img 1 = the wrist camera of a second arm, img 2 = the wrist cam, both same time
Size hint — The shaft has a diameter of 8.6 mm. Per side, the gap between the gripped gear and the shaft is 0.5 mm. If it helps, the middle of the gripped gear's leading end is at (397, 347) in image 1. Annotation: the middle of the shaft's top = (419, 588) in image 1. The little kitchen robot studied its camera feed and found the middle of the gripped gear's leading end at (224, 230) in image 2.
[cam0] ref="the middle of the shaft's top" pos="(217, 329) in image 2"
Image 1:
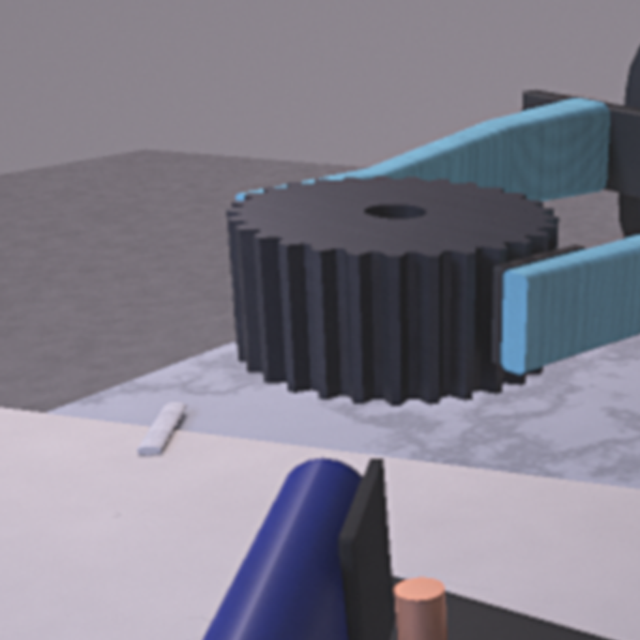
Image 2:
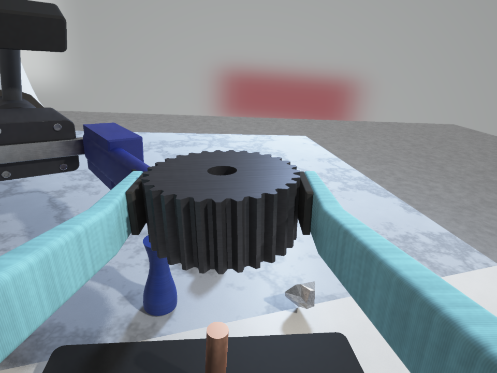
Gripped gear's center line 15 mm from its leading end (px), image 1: (396, 254)
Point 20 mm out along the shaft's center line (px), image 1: (413, 481)
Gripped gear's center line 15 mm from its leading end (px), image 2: (222, 189)
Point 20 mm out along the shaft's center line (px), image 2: (219, 288)
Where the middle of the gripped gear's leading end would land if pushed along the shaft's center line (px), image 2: (218, 327)
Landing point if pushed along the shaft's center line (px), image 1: (412, 590)

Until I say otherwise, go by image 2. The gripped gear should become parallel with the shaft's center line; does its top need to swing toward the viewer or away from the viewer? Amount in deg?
1° toward

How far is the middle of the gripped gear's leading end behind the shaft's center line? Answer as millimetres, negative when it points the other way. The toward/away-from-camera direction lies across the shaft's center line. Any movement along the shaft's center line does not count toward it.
1.4

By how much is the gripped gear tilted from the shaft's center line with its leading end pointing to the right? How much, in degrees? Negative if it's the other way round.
4

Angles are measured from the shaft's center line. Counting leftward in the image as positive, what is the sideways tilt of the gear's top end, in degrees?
4°

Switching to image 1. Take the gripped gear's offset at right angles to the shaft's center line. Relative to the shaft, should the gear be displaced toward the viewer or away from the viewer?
Away from the viewer

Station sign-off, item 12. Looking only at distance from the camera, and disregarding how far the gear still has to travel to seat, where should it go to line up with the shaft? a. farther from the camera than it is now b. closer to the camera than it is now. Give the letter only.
a
